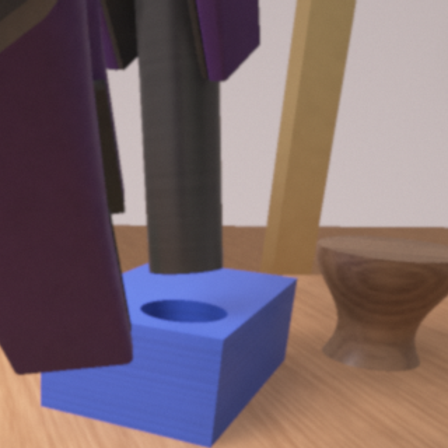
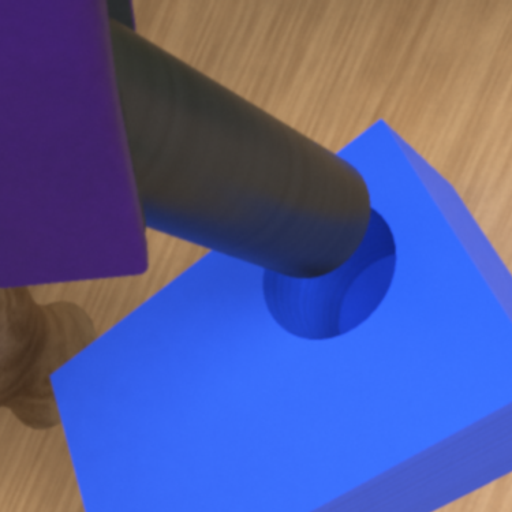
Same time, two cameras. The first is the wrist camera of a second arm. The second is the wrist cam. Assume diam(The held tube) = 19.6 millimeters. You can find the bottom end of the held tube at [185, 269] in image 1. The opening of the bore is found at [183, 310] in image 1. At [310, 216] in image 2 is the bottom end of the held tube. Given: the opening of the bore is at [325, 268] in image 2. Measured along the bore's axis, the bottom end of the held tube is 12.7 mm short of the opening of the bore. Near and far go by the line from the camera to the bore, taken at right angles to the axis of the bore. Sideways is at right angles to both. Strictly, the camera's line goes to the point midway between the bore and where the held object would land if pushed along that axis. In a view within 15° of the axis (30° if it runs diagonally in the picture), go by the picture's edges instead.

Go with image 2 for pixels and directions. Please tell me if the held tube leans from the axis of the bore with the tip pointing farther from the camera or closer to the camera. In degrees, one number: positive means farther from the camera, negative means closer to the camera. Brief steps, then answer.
Tip at [310, 216]
30 mm back along its center line: [199, 164]
If it were straight, that would be at [193, 136]
The difference has a component of 18.7 px closer to the camera
At about 5.32 px/mm, that's 18.7 / 5.32 = 3.5 mm
Its rear end leans asin(3.5 / 30) = 7° that way, so its tip points farther from the camera
So: 7
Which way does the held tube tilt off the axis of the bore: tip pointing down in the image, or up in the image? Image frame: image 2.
Up
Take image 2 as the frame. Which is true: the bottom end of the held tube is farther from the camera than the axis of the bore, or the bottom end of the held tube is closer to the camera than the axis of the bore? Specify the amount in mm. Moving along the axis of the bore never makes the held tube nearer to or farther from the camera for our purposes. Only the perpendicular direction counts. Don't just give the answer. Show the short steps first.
Image 2: tip at [310, 216], bore at [325, 268]
Image 1: tip at [185, 269], bore at [183, 310]
Let g be the gap along the axis, d the offset away from image 2's camera, and s the offset downward in image 2
s ≈ -5.6 mm
In image 2 it looks 6.4 mm out along the axis: 0.58 g + 0.82 d + 0.03 s = 6.4
In image 1 it looks 10.8 mm out along the axis: 0.97 g + 0.02 d + 0.26 s = 10.8
Solving: g = 12.7 mm, d = -0.9 mm
So: Closer, 0.9 mm
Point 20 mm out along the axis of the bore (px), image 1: [190, 238]
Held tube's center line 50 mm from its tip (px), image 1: [178, 59]
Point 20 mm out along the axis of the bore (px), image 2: [260, 228]
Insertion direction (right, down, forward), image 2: [0.68, 0.26, 0.69]
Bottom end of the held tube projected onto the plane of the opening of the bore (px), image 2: [349, 243]
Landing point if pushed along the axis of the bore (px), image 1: [181, 315]
